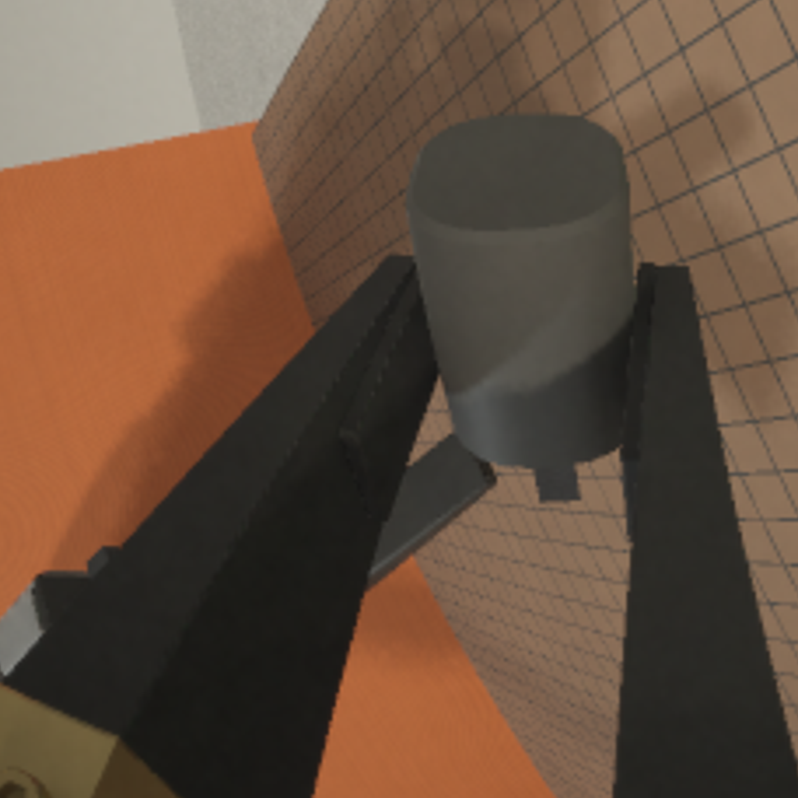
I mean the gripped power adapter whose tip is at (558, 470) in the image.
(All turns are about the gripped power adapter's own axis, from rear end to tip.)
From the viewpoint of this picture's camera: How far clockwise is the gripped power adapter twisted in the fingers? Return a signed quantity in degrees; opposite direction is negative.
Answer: -9.5

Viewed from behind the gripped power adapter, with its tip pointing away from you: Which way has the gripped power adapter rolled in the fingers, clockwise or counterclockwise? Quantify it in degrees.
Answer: Counterclockwise, 9.5°
